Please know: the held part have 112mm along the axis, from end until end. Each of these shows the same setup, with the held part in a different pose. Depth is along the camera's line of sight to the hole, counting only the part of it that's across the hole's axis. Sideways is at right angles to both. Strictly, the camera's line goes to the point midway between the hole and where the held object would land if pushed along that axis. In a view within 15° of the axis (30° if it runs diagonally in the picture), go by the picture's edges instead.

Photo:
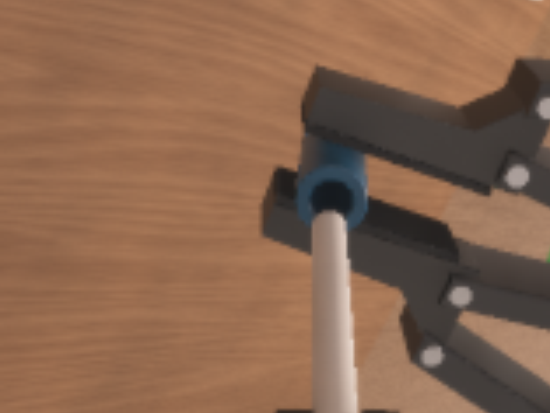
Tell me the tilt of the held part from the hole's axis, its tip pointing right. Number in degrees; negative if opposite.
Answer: -2
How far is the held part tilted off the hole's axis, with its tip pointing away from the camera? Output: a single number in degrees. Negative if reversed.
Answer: -4
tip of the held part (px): [328, 226]
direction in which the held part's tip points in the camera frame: [-0.04, -0.44, 0.90]

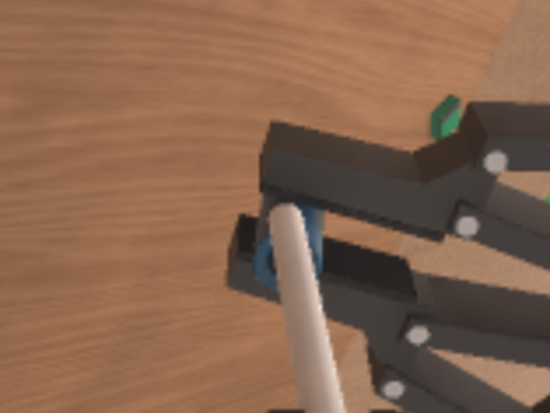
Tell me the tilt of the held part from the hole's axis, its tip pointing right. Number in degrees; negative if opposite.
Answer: -7
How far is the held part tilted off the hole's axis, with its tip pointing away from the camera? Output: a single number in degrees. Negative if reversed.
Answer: 0
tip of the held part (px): [285, 219]
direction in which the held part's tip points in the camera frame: [-0.14, -0.47, 0.87]

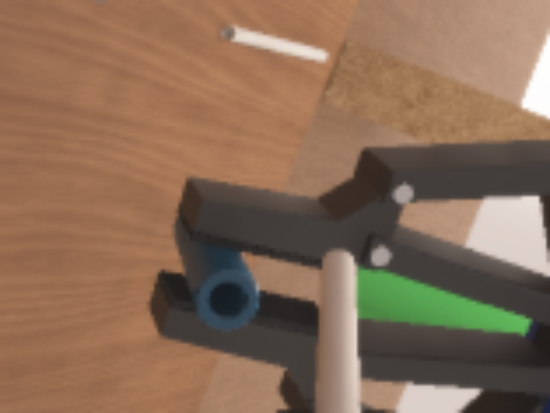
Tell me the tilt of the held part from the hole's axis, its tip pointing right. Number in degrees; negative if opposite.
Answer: 13
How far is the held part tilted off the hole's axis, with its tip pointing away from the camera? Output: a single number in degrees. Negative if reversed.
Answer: 7
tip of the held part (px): [338, 265]
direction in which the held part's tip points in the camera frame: [-0.01, -0.33, 0.94]

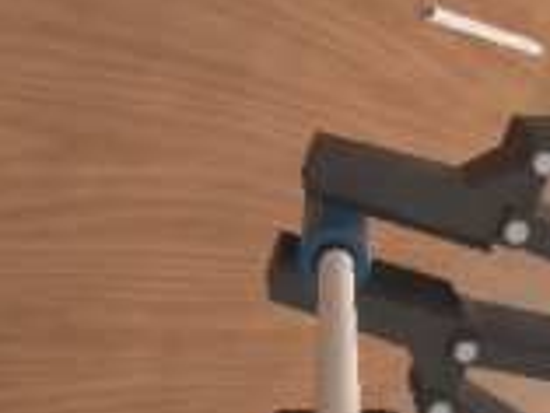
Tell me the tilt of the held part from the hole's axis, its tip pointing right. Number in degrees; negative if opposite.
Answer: 0
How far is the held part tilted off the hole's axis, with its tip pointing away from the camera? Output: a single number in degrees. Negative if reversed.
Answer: 0
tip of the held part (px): [335, 264]
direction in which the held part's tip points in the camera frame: [-0.02, -0.33, 0.94]

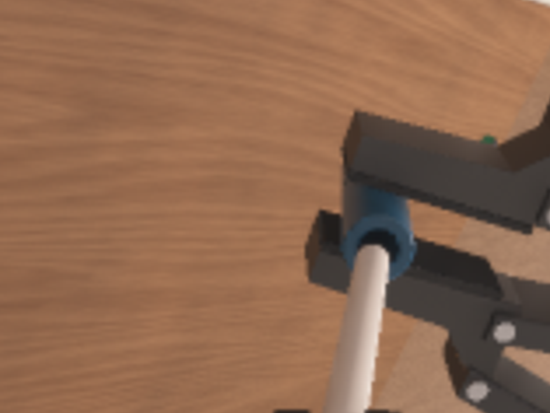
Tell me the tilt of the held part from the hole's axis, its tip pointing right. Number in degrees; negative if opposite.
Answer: 5
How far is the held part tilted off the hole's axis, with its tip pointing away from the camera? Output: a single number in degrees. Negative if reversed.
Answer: 3
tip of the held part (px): [372, 260]
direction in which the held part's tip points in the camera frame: [0.08, -0.34, 0.94]

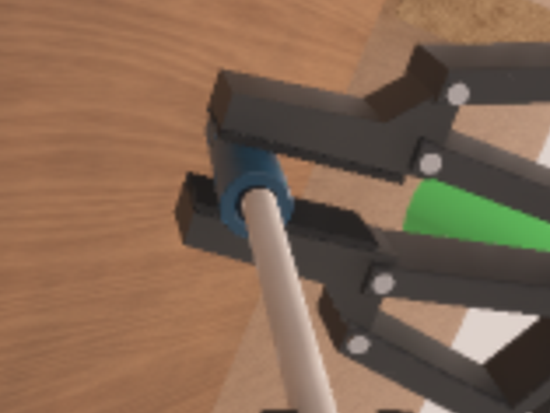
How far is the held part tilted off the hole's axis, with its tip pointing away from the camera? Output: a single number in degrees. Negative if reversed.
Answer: -7
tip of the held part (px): [259, 203]
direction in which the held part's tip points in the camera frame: [-0.20, -0.51, 0.84]

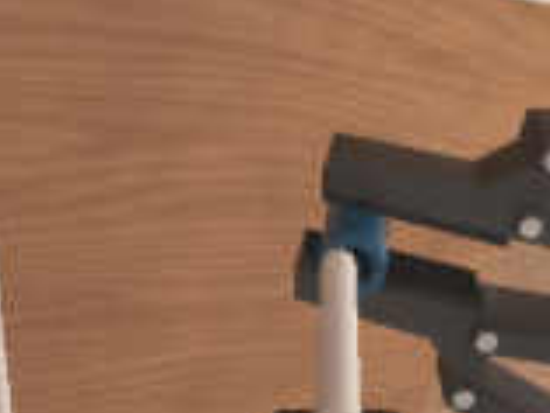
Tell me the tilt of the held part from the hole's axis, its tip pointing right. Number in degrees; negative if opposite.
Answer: -3
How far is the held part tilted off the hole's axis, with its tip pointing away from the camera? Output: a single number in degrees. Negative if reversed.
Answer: 4
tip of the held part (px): [338, 265]
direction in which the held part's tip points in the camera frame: [-0.01, -0.33, 0.94]

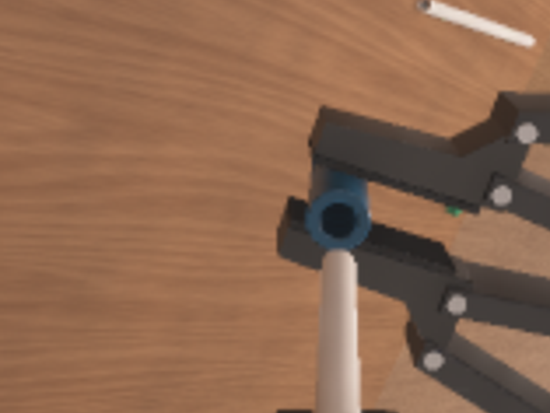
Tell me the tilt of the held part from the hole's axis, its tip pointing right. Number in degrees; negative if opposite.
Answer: 0
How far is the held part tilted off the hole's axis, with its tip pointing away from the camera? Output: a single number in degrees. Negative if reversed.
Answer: 0
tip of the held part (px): [338, 265]
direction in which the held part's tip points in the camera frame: [-0.01, -0.33, 0.94]
